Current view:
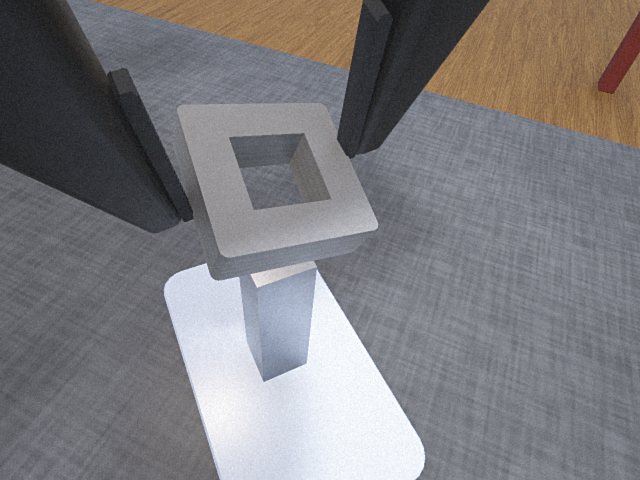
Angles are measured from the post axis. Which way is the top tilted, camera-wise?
Toward the camera.
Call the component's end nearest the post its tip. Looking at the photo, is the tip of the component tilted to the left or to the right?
To the left.
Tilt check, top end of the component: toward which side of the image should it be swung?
Left
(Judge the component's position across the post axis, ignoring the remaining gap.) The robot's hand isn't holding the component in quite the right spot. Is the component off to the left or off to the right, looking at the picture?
It's off to the left.
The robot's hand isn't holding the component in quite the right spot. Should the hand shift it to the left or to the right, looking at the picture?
It should shift it to the right.
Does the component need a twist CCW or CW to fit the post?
It needs a 2° twist CCW.
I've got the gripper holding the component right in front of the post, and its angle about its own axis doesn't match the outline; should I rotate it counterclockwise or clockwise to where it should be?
Rotate it 2° counterclockwise.
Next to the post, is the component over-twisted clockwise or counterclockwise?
clockwise
